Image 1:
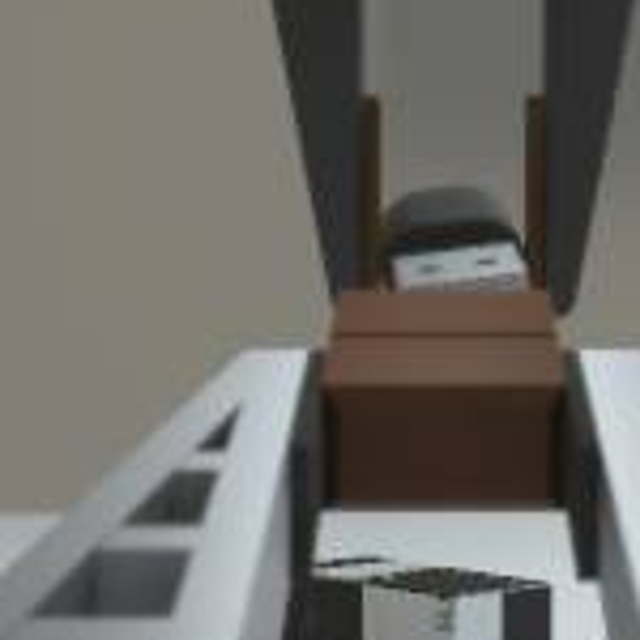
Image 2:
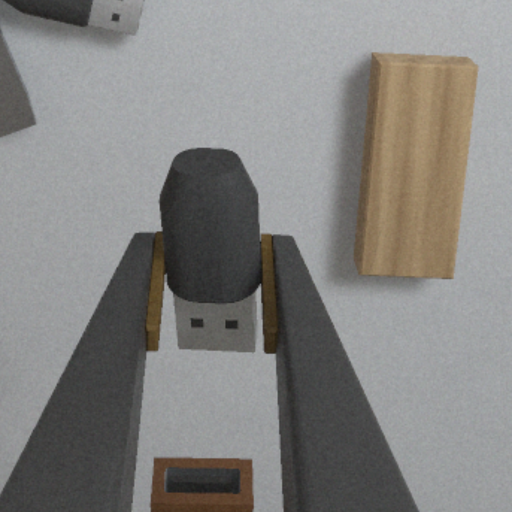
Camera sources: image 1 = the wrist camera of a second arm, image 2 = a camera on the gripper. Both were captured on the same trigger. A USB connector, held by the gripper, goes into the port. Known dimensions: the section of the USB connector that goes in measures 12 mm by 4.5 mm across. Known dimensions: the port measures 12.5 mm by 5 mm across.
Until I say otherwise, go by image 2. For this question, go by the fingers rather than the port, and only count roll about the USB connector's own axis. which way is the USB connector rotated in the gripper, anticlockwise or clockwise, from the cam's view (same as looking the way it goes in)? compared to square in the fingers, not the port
clockwise
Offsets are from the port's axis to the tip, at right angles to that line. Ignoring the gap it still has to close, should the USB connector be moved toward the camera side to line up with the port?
Yes
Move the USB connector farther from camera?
No
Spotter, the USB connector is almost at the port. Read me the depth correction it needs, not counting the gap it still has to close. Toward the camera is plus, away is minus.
+3.5 mm
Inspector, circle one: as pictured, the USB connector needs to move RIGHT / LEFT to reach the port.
Left
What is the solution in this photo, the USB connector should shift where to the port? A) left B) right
A
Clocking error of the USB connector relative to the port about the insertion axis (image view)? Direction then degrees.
CW 7 deg
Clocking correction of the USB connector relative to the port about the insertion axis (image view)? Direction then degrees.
CCW 7 deg
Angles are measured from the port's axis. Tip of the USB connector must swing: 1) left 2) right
1
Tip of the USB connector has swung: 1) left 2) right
2
